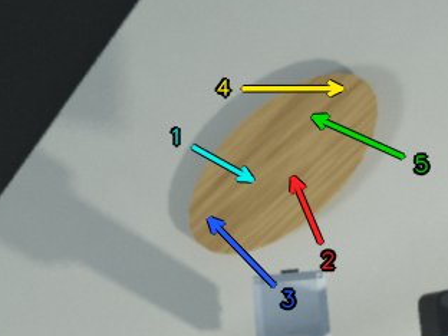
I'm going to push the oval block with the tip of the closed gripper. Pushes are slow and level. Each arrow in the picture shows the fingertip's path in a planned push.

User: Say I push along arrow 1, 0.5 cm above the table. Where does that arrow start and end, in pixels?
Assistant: From (193, 147) to (251, 179)

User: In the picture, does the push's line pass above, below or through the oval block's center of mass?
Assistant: Below it

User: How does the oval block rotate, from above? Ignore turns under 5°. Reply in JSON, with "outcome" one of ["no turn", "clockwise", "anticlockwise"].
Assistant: {"outcome": "anticlockwise"}
